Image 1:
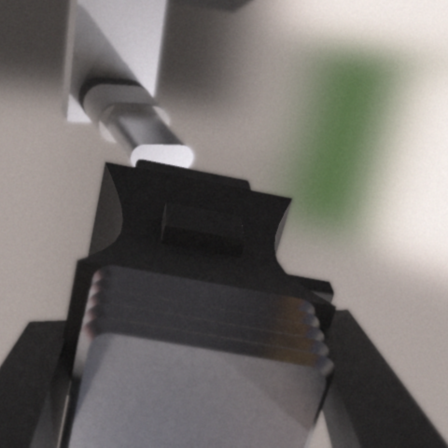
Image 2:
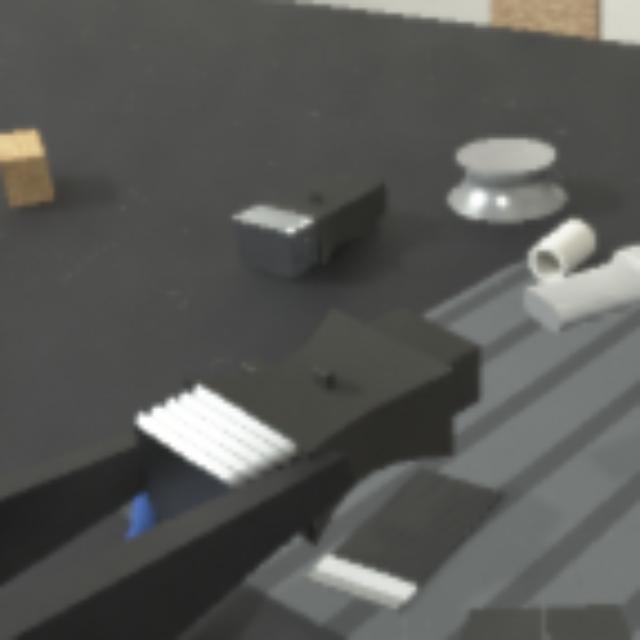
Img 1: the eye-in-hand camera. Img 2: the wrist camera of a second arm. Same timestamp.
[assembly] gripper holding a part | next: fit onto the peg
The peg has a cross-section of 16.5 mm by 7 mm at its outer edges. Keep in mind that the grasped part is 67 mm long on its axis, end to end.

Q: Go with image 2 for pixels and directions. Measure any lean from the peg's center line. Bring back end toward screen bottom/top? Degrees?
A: Toward screen top, 9.5°
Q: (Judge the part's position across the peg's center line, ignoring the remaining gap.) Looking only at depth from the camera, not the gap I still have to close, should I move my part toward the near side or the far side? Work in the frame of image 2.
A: Toward the far side.
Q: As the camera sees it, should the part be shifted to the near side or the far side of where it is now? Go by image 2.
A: the far side
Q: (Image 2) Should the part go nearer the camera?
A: No
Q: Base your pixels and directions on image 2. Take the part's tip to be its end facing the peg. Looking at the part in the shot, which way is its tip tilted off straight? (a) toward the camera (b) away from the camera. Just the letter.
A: b
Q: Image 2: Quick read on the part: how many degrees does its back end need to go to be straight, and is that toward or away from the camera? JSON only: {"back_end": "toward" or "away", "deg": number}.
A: {"back_end": "away", "deg": 15.7}
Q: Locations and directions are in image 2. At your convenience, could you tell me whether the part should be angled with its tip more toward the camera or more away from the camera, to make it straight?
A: Toward
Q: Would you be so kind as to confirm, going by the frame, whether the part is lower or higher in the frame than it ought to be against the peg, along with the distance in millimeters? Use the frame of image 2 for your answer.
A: Lower, 2.9 mm
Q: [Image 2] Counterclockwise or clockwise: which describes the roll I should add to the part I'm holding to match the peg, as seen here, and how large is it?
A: Counterclockwise, 4.0°.
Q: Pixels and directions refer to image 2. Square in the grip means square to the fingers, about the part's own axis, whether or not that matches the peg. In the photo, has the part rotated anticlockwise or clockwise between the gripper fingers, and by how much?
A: It has rotated 13.8° clockwise between the fingers.
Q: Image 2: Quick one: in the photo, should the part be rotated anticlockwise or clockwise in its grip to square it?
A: It should be rotated anticlockwise in its grip.
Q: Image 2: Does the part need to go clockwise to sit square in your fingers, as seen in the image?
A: No
